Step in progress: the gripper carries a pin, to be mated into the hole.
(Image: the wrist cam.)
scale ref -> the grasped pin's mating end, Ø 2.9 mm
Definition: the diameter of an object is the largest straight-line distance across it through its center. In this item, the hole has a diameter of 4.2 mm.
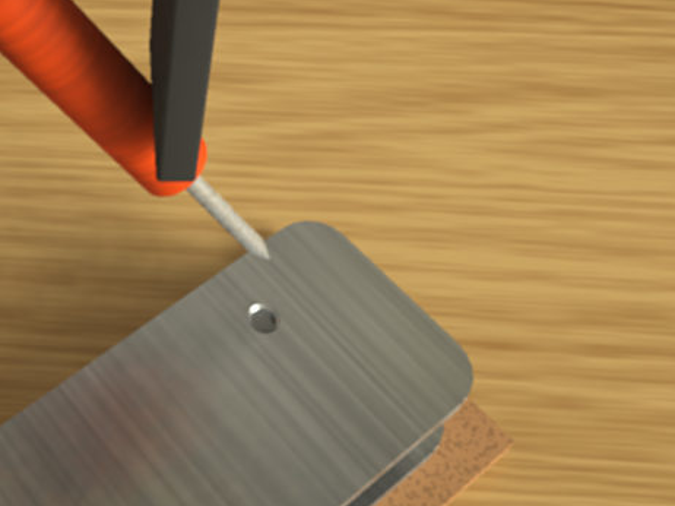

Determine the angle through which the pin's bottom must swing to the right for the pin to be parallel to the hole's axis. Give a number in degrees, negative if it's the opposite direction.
-32
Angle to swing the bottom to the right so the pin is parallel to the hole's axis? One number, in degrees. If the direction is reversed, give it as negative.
-32
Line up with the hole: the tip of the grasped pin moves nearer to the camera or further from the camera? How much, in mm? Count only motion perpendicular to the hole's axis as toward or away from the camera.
4.1 mm nearer
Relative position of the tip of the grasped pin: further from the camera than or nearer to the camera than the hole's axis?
Further
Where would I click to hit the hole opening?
(263, 318)
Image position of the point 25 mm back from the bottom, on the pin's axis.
(188, 178)
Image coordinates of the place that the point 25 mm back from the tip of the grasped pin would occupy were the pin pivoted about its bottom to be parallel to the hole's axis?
(289, 164)
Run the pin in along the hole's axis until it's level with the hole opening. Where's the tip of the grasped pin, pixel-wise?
(260, 294)
